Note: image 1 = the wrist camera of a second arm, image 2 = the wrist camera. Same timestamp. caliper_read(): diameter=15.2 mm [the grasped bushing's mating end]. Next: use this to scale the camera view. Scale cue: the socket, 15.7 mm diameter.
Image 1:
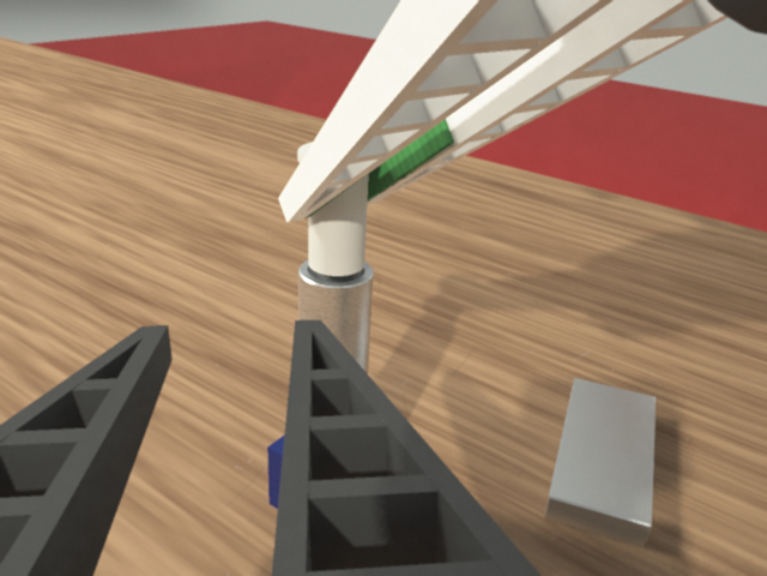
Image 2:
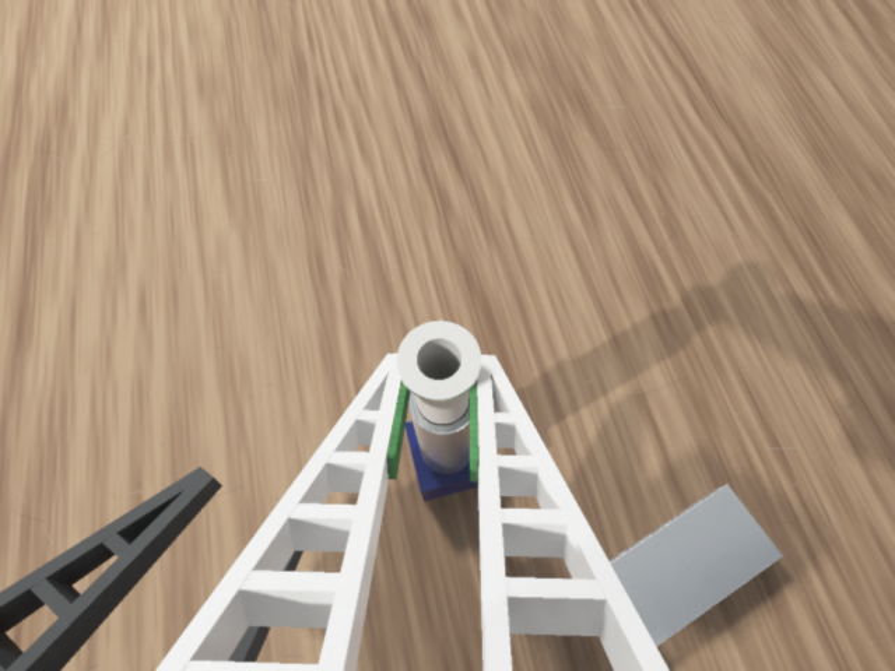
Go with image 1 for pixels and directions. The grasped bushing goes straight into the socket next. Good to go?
Yes. It's lined up and straight, so guide it straight in.
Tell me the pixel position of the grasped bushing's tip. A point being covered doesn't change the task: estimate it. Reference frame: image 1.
x=336, y=263
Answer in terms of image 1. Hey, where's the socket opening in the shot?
x=336, y=269
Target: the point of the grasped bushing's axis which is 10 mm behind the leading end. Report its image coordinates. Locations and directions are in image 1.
x=337, y=229
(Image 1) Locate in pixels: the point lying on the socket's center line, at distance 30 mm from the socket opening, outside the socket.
x=339, y=163
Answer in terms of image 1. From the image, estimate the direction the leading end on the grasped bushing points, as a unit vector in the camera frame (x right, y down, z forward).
[-0.05, 0.88, 0.46]
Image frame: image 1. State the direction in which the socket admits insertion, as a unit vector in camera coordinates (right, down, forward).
[-0.05, 0.89, 0.46]
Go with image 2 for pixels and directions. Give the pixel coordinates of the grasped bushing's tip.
x=442, y=398
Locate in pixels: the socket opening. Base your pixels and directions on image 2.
x=443, y=400
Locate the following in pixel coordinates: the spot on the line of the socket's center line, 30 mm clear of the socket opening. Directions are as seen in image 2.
x=440, y=363
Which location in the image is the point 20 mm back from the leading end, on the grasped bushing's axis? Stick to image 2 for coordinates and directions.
x=440, y=374
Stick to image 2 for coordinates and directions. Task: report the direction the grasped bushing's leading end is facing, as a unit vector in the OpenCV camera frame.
[0.02, 0.41, 0.91]
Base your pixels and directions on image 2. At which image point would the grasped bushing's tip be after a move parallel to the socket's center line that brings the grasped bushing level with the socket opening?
x=442, y=400
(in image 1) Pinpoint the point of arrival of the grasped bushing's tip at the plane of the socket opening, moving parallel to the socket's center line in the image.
x=336, y=269
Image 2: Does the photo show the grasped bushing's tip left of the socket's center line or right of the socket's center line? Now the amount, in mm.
0.1 mm left
